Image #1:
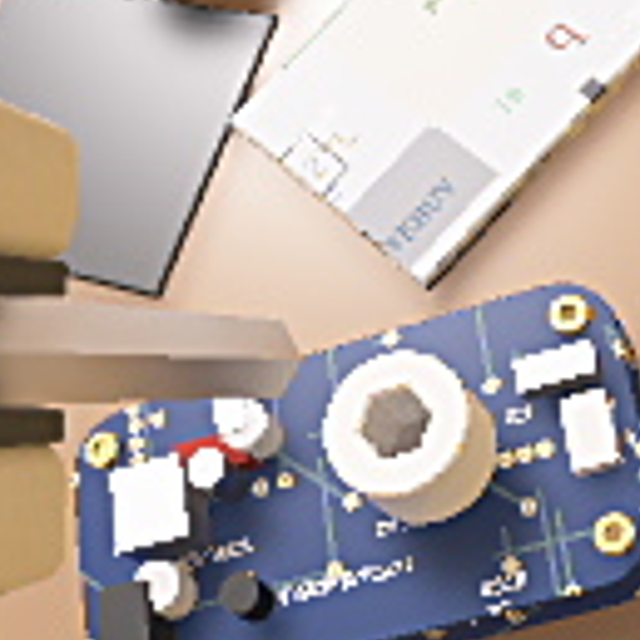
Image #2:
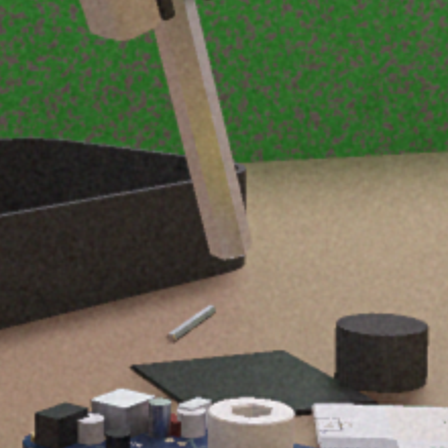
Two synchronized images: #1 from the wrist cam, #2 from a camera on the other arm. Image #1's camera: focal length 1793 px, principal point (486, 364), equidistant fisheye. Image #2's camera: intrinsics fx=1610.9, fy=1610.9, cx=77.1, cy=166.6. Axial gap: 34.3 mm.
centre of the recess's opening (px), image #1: (394, 422)
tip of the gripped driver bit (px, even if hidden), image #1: (262, 358)
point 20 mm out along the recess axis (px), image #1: (328, 360)
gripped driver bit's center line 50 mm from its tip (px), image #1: (13, 351)
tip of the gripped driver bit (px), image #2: (232, 250)
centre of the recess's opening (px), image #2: (251, 410)
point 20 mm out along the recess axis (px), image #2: (252, 316)
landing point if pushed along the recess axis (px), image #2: (230, 414)
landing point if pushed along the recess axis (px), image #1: (385, 464)

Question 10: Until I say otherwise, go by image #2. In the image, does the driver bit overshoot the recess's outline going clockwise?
Yes.

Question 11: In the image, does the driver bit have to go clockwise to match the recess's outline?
No.

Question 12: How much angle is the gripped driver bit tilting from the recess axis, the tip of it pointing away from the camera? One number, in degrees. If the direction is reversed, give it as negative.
17

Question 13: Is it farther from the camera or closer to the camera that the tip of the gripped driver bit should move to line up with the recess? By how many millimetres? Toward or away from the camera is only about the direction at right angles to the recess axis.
farther, 2.9 mm

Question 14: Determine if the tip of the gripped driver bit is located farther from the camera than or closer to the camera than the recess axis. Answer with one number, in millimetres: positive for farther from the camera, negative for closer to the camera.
-2.9

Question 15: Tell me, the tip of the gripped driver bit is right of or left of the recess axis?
left

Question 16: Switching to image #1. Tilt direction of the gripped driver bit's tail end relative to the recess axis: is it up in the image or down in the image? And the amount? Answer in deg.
down, 21°

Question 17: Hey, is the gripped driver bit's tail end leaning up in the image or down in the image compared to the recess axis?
down
